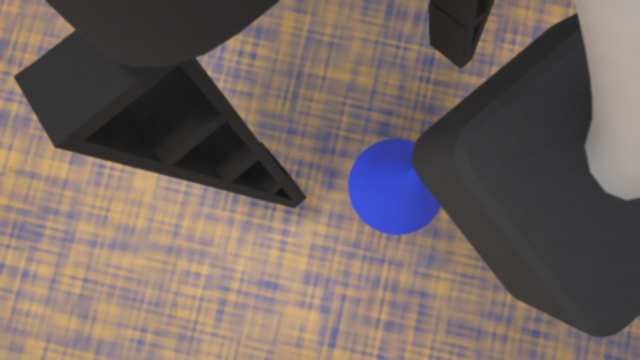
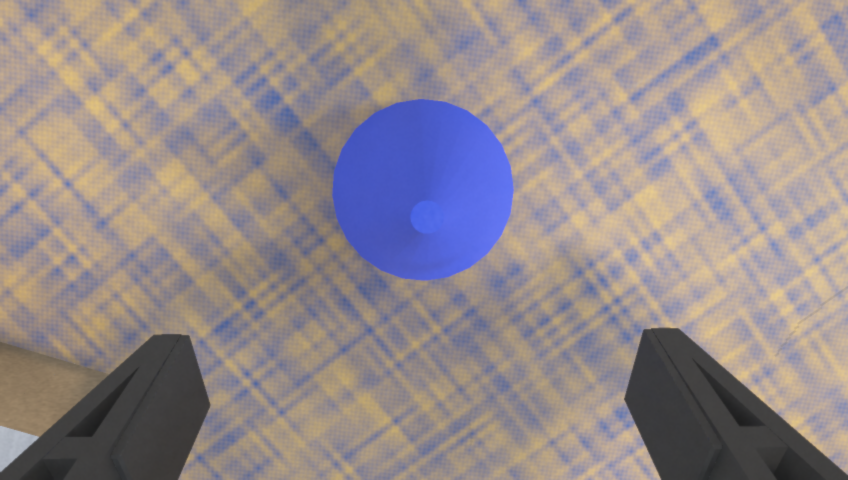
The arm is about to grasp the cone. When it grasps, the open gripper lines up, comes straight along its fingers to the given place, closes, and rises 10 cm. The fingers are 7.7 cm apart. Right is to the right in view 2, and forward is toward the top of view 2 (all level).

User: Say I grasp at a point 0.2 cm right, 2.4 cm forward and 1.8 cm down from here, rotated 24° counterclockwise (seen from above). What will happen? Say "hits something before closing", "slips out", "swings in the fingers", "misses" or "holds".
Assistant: holds
